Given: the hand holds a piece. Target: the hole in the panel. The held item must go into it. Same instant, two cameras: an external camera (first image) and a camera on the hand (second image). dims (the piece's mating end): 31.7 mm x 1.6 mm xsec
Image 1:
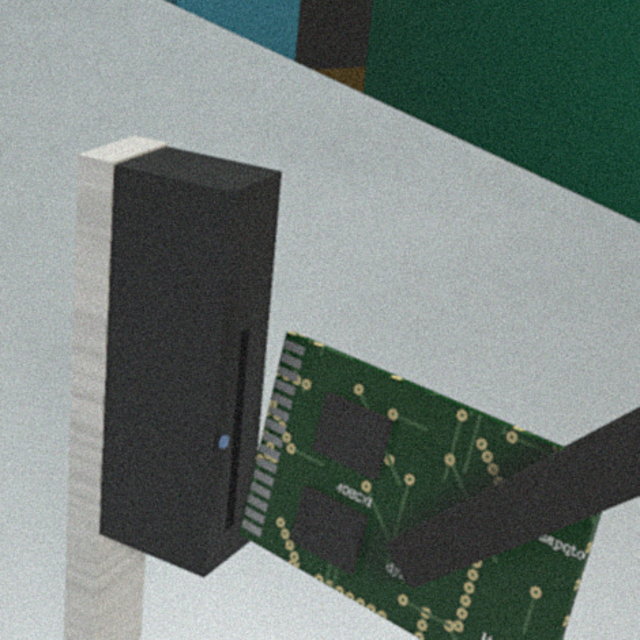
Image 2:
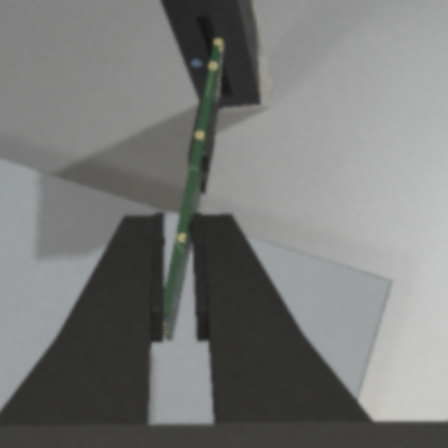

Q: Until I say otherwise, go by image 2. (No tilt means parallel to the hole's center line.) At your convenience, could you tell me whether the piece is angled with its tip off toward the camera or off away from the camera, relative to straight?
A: Toward
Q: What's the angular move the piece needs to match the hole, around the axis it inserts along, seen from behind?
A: 11 degrees counterclockwise
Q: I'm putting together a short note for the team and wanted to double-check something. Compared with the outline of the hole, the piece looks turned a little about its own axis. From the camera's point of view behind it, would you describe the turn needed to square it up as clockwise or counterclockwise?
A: Counterclockwise
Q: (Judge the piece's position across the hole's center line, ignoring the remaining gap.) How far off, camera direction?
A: 1.1 mm too close to the camera.
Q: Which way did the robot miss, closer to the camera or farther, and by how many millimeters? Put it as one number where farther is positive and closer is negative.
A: -1.1 mm
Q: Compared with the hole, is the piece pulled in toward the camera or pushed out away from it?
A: Pulled in
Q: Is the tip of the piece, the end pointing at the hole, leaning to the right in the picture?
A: Yes
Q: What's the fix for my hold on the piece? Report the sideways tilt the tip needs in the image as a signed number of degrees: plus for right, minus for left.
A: -12°
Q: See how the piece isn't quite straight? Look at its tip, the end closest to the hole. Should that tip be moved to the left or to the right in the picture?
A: Left
